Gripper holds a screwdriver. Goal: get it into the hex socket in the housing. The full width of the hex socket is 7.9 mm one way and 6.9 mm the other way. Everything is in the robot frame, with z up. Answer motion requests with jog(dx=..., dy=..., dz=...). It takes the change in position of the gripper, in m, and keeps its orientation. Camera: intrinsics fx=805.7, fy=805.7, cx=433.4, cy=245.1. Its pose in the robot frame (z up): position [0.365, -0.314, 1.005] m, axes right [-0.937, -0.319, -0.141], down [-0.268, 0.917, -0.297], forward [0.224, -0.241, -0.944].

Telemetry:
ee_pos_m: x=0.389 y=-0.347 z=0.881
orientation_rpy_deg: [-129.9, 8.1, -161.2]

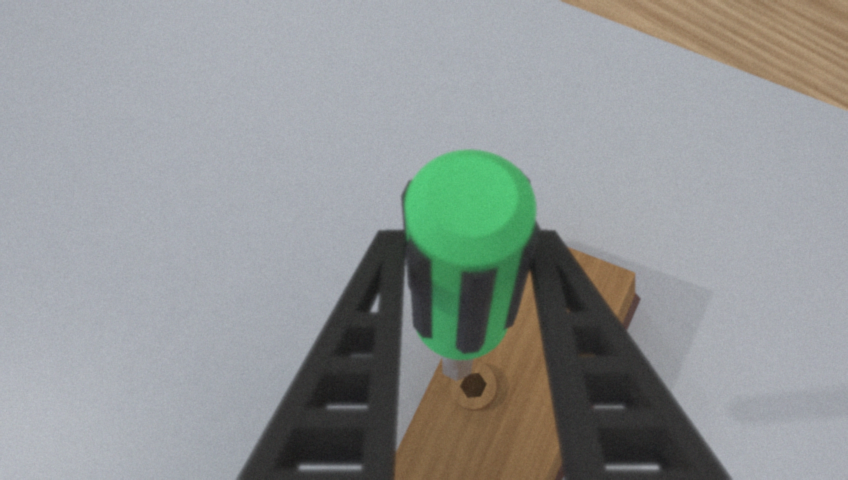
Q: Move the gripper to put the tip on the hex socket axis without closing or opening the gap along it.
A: jog(dx=0.006, dy=-0.002, dz=-0.001)
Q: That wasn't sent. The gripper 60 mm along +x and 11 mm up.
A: jog(dx=0.060, dy=0.000, dz=0.011)
